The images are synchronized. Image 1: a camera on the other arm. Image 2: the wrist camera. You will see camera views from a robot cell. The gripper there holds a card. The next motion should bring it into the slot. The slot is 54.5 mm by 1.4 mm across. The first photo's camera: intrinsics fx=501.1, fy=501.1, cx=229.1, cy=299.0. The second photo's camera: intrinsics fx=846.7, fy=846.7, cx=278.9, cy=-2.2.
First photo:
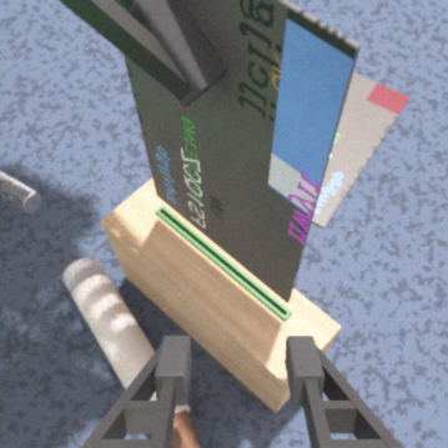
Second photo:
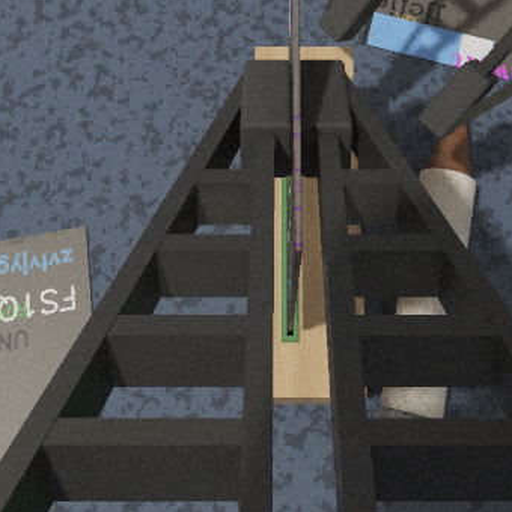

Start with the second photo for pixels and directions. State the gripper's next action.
It's lined up and straight, so slide it straight in.
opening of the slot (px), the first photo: [220, 259]
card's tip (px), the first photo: [220, 246]
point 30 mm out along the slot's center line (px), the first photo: [218, 206]
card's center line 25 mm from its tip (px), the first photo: [218, 198]
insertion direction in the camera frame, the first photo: [0.00, 0.39, 0.92]
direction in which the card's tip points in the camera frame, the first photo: [0.00, 0.39, 0.92]
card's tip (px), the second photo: [290, 201]
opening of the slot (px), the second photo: [289, 210]
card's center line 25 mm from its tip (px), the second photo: [291, 170]
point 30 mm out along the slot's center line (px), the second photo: [291, 174]
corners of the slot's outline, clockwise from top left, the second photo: [286, 103], [291, 103], [293, 331], [287, 331]
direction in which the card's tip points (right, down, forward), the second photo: [0.00, 0.46, 0.89]
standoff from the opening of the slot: 8.4 mm
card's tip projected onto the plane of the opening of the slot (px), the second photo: [289, 210]
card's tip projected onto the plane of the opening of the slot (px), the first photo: [220, 259]
